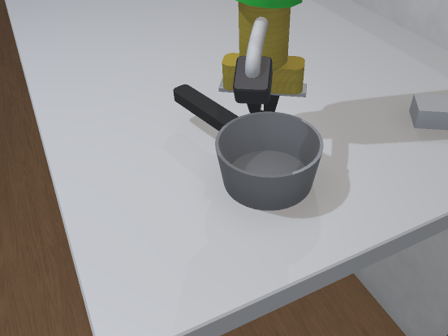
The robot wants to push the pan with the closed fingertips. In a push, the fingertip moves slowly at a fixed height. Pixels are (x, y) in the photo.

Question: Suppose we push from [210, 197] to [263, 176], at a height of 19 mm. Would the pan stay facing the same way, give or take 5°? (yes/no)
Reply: no
